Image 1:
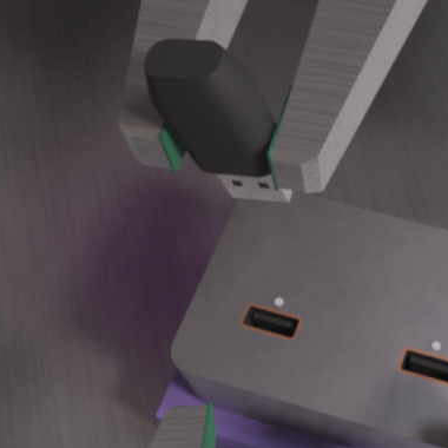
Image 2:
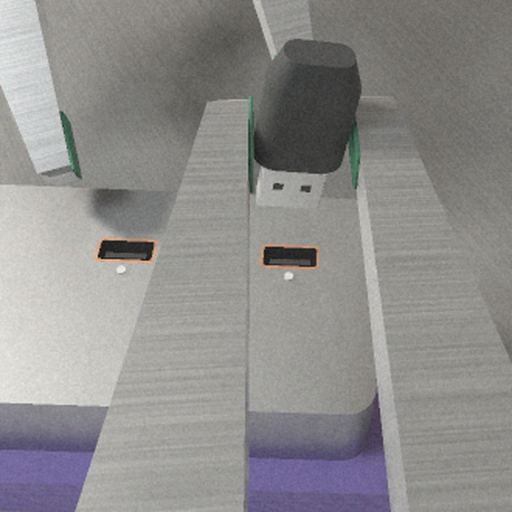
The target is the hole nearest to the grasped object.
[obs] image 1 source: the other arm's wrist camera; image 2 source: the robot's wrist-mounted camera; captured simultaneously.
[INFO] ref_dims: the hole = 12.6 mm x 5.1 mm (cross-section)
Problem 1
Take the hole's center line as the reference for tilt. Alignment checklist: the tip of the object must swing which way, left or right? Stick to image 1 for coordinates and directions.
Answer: left

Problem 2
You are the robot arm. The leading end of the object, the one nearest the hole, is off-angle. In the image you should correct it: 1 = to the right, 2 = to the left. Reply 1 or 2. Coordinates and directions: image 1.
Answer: 2

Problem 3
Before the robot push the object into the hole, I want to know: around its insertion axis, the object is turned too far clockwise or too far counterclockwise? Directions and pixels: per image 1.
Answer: Too far counterclockwise

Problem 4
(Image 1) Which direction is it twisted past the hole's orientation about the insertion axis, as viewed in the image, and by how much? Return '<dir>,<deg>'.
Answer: counterclockwise,5

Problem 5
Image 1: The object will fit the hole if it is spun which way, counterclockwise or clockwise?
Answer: clockwise

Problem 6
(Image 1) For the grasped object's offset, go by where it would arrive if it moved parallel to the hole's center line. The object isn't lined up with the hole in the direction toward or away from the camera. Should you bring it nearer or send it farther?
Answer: Nearer

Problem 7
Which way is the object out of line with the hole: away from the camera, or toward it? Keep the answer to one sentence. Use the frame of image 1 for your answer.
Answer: It is out of line away from the camera.

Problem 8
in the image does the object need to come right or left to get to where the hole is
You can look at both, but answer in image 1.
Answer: left

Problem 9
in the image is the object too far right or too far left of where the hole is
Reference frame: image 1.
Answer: too far right

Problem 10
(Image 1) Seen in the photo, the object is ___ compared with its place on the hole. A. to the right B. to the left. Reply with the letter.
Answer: A
